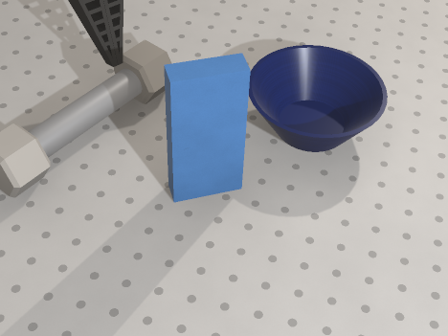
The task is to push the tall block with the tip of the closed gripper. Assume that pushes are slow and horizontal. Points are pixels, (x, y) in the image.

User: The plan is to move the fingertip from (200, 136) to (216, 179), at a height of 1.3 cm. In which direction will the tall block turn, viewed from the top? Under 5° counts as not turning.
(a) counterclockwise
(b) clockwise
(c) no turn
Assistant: b
